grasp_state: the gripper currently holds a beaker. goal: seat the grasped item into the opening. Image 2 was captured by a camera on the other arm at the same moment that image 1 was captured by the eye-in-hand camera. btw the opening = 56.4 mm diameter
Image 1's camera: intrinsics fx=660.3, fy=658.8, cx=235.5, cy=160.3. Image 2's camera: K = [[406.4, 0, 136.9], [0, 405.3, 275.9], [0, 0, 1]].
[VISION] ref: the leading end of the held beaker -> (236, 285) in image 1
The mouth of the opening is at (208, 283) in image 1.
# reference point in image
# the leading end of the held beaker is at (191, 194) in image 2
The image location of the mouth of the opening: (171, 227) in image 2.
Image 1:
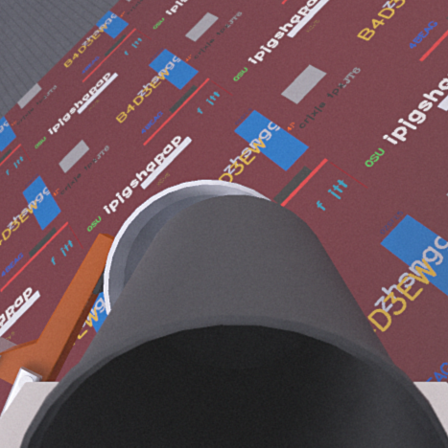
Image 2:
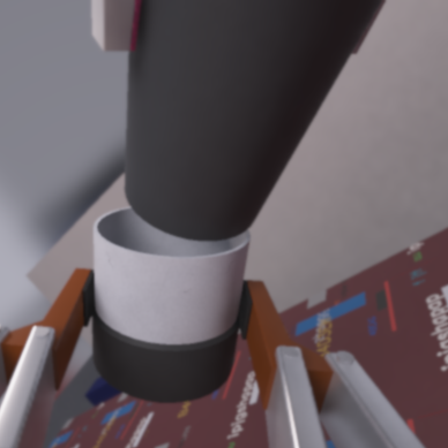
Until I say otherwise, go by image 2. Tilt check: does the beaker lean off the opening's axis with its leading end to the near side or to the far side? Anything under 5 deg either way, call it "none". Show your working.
If it were straight, the beaker would be seen about 75° from end-on
It's seen about 55° from end-on
Its back end leans 75 - 55 = 20° to the near side, so its leading end points to the far side
Answer: far side
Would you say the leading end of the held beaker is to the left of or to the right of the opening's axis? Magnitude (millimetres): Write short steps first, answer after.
Leading end at (191, 194), opening at (171, 227)
Gap along the axis ≈ 12.0 mm
Pushed straight in, it lands at (188, 225)
Its miss has a component of 17.0 px right
Scale that way ≈ 2.62 px/mm
Offset = 17.0 / 2.62 = 6.5 mm
Answer: 6.5 mm right
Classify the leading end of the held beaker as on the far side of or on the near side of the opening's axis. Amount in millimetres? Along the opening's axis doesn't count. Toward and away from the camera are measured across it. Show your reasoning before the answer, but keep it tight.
Leading end at (191, 194), opening at (171, 227)
Gap along the axis ≈ 12.0 mm
Pushed straight in, it lands at (188, 225)
Its miss has a component of 2.8 px to the far side
Scale that way ≈ 0.86 px/mm
Offset = 2.8 / 0.86 = 3.3 mm
Answer: 3.3 mm to the far side
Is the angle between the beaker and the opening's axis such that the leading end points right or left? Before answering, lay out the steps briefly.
Leading end at (191, 194)
50 mm back along its center line: (231, 52)
If it were straight, that would be at (205, 40)
The difference has a component of 24.7 px right
At about 3.37 px/mm, that's 24.7 / 3.37 = 7.3 mm
Its back end leans asin(7.3 / 50) = 8° that way, so its leading end points left
Answer: left
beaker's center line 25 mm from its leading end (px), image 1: (236, 332)
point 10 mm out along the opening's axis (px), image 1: (208, 285)
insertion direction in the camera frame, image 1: [-0.03, 0.14, 0.99]
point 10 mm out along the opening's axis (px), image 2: (173, 201)
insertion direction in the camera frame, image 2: [-0.03, 0.89, 0.45]
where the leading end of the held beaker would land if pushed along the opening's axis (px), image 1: (234, 283)
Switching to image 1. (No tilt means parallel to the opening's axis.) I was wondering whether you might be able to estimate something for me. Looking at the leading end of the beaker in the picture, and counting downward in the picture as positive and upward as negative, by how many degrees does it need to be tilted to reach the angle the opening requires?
+22°
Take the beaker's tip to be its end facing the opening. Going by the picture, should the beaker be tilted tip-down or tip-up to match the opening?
tip-down
